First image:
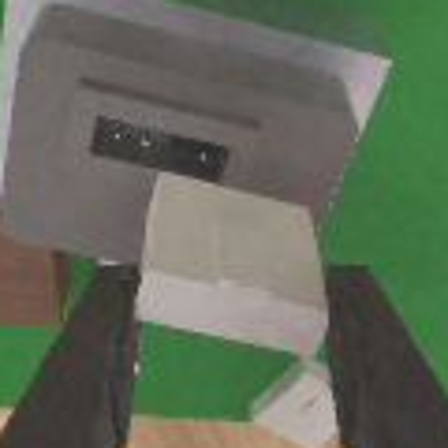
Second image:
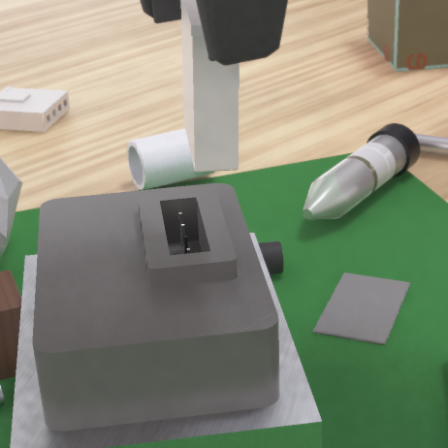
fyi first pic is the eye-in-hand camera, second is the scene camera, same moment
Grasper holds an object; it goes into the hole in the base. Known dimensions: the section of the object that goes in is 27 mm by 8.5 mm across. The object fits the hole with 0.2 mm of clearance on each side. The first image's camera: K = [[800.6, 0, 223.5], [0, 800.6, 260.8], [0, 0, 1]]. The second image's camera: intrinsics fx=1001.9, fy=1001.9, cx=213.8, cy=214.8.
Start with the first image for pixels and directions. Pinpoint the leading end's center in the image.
(228, 209)

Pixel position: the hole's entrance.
(160, 150)

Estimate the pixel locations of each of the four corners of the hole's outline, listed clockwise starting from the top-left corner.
(96, 115), (231, 147), (220, 184), (89, 153)

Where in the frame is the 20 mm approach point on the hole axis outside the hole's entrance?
(154, 205)

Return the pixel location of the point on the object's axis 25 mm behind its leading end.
(232, 296)

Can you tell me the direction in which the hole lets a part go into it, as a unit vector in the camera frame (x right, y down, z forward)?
[-0.01, -0.61, 0.79]

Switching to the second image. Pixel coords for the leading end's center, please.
(209, 145)

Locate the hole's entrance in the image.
(183, 224)

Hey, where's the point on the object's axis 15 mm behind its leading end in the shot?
(208, 75)

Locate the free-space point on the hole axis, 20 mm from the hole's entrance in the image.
(178, 143)

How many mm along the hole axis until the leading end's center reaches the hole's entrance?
24 mm

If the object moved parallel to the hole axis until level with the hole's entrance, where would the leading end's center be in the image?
(214, 247)

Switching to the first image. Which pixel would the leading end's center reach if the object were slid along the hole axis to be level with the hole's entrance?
(226, 141)

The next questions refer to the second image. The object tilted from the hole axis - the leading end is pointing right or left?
left

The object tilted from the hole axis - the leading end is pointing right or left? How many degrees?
left, 2.1°

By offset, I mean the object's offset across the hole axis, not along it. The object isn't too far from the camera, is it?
No, it isn't.

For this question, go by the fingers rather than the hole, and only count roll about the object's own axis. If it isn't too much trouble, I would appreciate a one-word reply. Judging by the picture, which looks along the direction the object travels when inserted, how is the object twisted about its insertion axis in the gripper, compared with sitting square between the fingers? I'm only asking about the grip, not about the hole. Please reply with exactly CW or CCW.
CW

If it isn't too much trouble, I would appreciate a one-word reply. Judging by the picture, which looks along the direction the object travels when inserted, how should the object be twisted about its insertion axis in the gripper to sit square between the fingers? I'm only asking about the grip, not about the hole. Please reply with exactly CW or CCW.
CCW

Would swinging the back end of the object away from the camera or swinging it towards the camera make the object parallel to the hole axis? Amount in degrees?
towards, 0.3°

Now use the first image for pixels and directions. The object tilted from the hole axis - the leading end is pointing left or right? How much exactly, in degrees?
left, 0.3°
